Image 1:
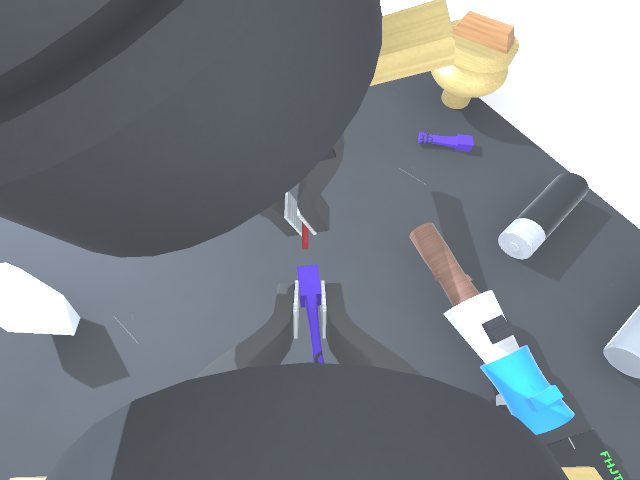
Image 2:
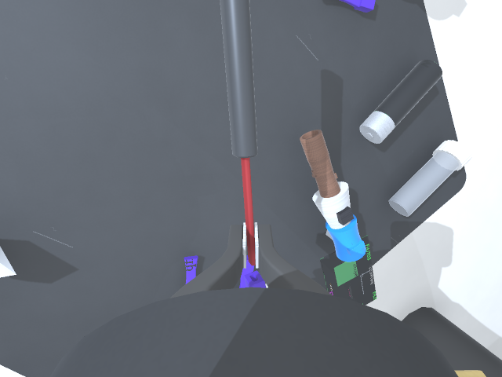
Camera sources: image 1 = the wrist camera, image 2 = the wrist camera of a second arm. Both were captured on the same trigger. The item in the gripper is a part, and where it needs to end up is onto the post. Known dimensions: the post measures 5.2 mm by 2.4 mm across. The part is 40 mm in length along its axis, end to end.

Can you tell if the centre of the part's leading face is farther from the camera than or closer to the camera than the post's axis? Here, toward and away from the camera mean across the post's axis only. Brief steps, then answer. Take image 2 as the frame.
Image 2: leading end at (253, 277), post at (252, 262)
Image 1: leading end at (307, 271), post at (305, 246)
Let g be the gap along the axis, d the offset away from image 2's camera, and s the offset to the right in image 2
s ≈ 0.3 mm
In image 2 it looks 7.0 mm out along the axis: 0.84 g - 0.54 d = 7.0
In image 1 it looks 9.2 mm out along the axis: 0.87 g + 0.46 d - 0.16 s = 9.2
Solving: g = 9.6 mm, d = 2.0 mm
Answer: farther
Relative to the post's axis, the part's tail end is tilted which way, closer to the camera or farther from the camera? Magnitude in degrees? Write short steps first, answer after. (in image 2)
Leading end at (253, 277)
10 mm back along its center line: (257, 295)
If it were straight, that would be at (255, 295)
The difference has a component of 0.2 px closer to the camera
At about 1.41 px/mm, that's 0.2 / 1.41 = 0.1 mm
Its tail end leans asin(0.1 / 10) = 1° that way, so its leading end points farther from the camera
Answer: closer, 1°
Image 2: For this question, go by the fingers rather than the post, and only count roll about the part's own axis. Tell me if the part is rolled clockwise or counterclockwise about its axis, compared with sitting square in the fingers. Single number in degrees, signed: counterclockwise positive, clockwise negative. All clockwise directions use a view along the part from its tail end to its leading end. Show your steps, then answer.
Across its leading end, its midline runs from (246, 280) to (261, 275)
Square in the fingers, that would run from (246, 280) to (261, 275)
So it's rolled about 0°
Answer: 0
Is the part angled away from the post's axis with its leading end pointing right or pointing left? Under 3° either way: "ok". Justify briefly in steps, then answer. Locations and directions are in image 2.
Leading end at (253, 277)
10 mm back along its center line: (257, 295)
If it were straight, that would be at (255, 295)
The difference has a component of 2.6 px right
At about 2.08 px/mm, that's 2.6 / 2.08 = 1.2 mm
Its tail end leans asin(1.2 / 10) = 7° that way, so its leading end points left
Answer: left
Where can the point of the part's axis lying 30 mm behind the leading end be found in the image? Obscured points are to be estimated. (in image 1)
(317, 356)
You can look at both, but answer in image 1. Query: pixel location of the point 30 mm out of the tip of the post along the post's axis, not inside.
(304, 326)
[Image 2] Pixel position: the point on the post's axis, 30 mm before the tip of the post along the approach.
(255, 316)
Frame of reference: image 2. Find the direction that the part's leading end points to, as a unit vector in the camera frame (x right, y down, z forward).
[-0.18, -0.94, -0.28]
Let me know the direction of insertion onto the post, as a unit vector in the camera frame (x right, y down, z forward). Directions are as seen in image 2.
[-0.06, -0.95, -0.29]
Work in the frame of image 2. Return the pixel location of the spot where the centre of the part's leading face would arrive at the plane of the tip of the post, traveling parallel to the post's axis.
(252, 260)
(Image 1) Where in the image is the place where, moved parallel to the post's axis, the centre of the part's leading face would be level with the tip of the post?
(307, 248)
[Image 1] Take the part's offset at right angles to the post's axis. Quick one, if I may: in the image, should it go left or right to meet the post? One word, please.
left
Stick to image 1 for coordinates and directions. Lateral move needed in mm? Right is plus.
-0.9 mm
